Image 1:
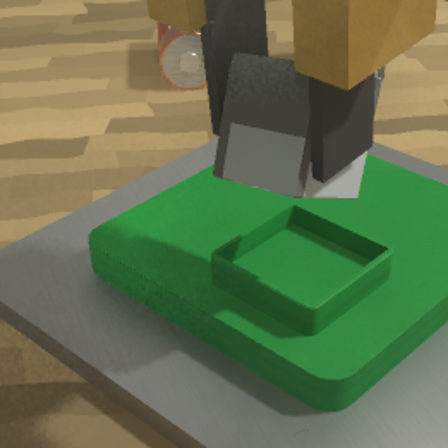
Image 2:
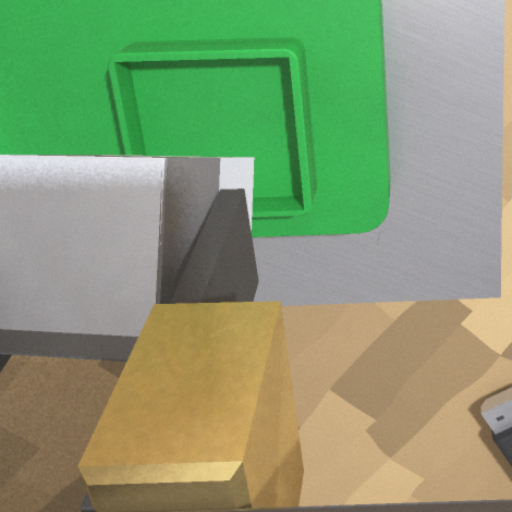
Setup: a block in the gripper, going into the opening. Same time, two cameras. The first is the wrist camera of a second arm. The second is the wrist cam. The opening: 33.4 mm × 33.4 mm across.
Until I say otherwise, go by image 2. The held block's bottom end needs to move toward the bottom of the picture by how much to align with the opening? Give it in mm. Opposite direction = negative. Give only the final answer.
-8
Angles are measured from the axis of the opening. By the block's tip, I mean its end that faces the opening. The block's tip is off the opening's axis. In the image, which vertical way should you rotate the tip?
Up
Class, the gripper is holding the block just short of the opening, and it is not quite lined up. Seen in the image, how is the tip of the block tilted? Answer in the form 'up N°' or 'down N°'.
down 24°
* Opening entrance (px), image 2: [213, 139]
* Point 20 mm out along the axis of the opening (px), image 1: [305, 185]
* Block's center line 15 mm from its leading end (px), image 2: [130, 242]
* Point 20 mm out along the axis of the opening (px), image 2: [181, 184]
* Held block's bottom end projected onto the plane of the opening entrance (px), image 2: [216, 174]
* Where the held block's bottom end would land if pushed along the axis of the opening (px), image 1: [282, 262]
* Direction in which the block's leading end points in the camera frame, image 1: [-0.16, 0.95, 0.28]
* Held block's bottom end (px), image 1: [285, 188]
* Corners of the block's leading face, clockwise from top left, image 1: [214, 176], [277, 180], [354, 199], [294, 197]
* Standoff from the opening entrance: 23 mm
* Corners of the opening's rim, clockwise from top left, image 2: [114, 62], [289, 57], [304, 210], [143, 215]
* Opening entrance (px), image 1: [302, 250]
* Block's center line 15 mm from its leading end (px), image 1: [296, 126]
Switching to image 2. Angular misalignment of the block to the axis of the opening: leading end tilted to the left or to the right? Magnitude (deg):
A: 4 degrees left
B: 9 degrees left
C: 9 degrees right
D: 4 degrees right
C
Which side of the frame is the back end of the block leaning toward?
Left
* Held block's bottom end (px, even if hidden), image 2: [180, 231]
